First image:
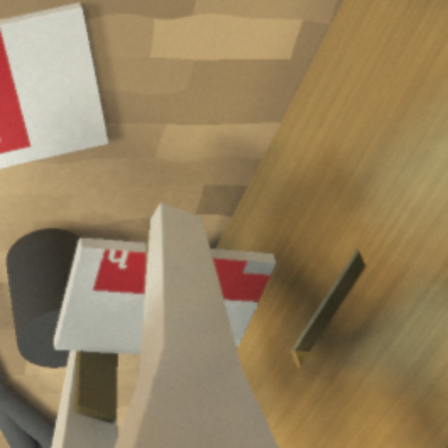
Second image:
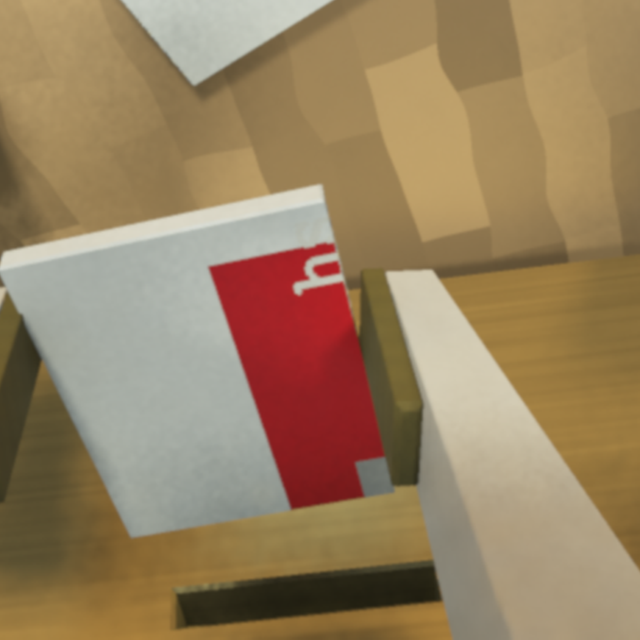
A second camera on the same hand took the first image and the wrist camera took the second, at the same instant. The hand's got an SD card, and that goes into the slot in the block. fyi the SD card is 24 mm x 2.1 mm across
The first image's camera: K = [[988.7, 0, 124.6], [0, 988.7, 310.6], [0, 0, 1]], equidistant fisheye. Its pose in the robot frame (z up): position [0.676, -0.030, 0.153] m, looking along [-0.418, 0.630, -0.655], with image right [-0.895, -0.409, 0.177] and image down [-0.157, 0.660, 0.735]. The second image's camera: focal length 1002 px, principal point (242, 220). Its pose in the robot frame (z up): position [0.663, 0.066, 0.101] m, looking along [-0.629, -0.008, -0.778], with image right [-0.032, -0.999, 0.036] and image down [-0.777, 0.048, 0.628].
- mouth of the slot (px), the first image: (326, 310)
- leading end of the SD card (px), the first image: (252, 308)
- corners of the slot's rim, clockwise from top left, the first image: (357, 250), (364, 266), (298, 365), (292, 350)
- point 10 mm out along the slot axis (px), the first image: (276, 305)
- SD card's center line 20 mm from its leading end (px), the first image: (138, 301)
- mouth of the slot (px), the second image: (305, 594)
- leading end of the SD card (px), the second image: (261, 507)
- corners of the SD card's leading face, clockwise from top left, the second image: (133, 519), (392, 474), (395, 493), (131, 539)
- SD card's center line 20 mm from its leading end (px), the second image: (202, 346)
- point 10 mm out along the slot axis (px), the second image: (294, 535)
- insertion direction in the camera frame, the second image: [0.14, 0.77, 0.63]
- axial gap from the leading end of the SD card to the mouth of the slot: 13 mm
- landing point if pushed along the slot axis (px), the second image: (277, 585)
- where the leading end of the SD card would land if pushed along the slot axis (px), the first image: (318, 315)

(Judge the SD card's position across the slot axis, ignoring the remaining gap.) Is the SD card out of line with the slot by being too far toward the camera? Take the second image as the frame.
No

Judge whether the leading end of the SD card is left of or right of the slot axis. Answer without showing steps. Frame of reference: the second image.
left

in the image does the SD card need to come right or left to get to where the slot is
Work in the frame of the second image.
right

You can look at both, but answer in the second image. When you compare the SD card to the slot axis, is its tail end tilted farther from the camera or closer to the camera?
farther

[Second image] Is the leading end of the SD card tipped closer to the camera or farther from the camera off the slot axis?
closer

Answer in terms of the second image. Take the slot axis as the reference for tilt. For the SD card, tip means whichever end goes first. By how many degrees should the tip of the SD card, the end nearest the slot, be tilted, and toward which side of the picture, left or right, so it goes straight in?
6° to the left

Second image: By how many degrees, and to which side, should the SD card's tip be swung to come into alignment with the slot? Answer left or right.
6 degrees, left

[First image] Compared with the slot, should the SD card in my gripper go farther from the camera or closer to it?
It should go closer to the camera.

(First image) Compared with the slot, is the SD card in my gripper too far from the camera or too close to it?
It's too far from the camera.
